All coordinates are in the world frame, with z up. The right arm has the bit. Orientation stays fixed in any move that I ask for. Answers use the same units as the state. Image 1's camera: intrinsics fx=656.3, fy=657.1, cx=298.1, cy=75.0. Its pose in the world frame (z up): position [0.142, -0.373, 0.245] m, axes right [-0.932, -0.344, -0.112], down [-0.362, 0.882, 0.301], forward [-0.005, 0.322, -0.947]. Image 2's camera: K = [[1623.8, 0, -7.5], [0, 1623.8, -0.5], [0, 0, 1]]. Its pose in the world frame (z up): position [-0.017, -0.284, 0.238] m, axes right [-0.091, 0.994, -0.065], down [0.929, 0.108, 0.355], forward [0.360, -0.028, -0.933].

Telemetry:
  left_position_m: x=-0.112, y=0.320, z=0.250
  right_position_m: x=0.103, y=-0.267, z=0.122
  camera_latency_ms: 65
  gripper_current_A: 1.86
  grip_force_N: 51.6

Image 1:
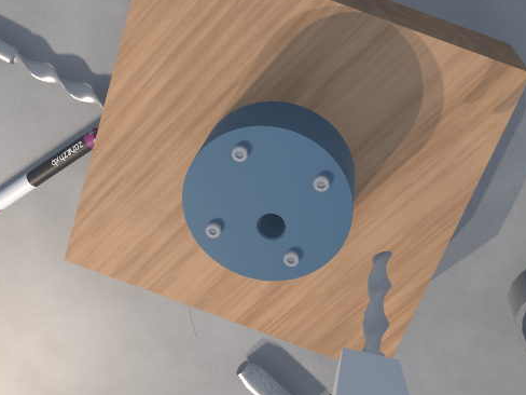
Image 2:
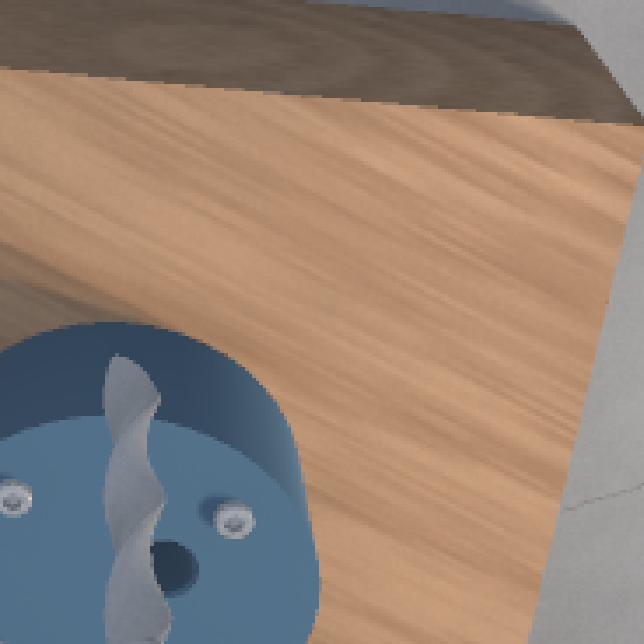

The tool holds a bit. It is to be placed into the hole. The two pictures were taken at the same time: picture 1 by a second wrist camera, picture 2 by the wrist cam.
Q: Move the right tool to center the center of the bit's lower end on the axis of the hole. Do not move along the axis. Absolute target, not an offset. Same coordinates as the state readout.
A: x=0.138, y=-0.259, z=0.122
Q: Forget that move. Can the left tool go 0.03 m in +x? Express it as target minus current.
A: x=0.030, y=0.000, z=0.000
